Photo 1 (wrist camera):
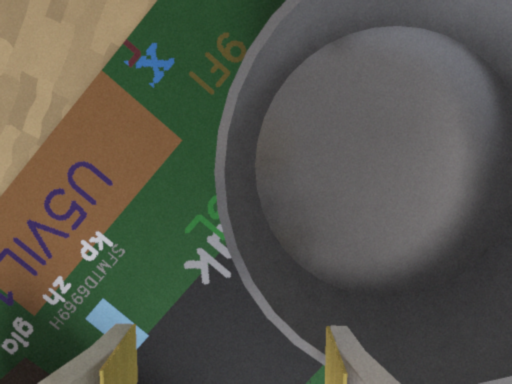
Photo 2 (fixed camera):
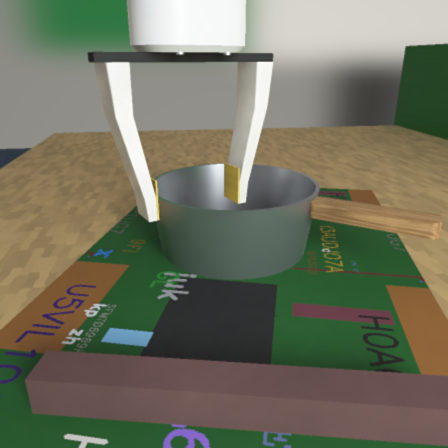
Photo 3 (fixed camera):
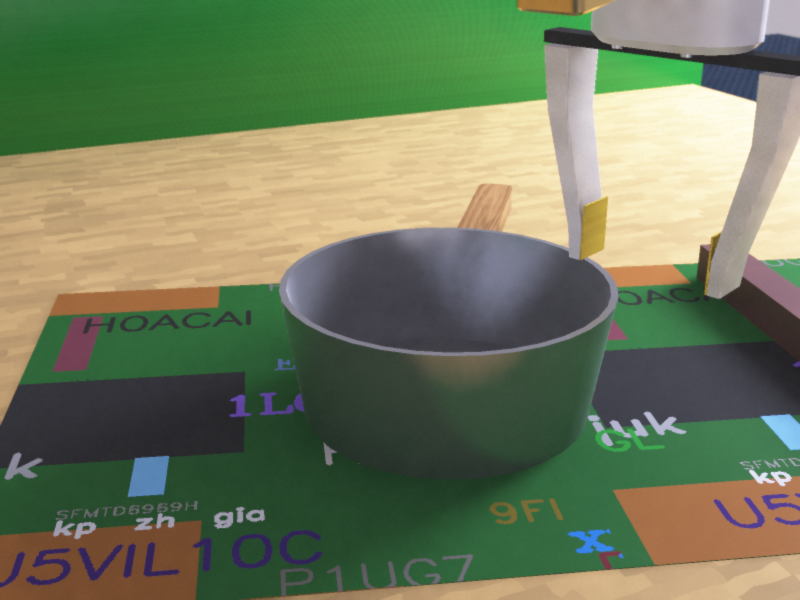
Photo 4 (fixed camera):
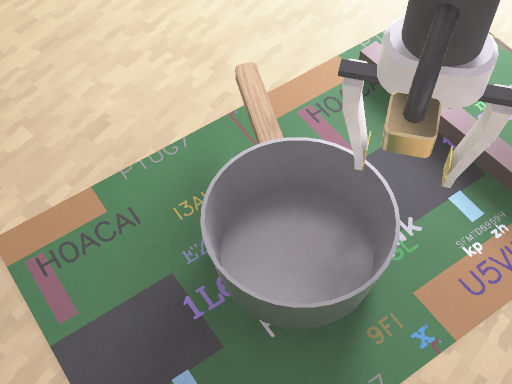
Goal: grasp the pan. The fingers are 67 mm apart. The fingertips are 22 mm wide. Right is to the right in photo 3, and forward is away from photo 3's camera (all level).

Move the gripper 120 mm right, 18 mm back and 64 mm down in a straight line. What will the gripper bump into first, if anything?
The pan
